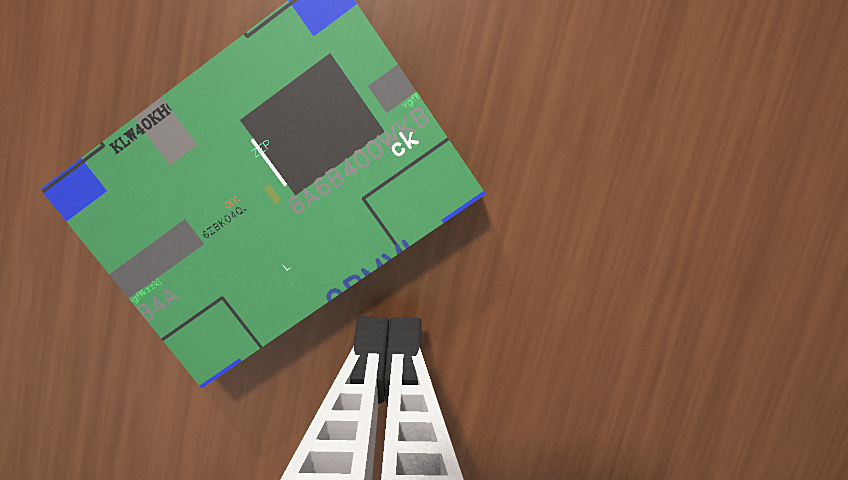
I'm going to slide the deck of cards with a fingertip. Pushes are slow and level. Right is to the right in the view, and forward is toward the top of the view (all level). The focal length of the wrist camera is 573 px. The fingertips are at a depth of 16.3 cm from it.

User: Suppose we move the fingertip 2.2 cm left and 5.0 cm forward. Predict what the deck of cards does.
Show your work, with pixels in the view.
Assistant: The push goes from (389, 329) to (306, 150).
In the view, it goes mostly up.
The center of mass is at (272, 188).
The push's line passes right of the center of mass.
Pushing up, right of the center of mass, turns it counterclockwise.
Answer: It slides, and turns counterclockwise by about 20° (seen from above).

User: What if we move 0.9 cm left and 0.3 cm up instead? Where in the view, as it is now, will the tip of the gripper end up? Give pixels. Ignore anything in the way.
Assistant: (356, 333)
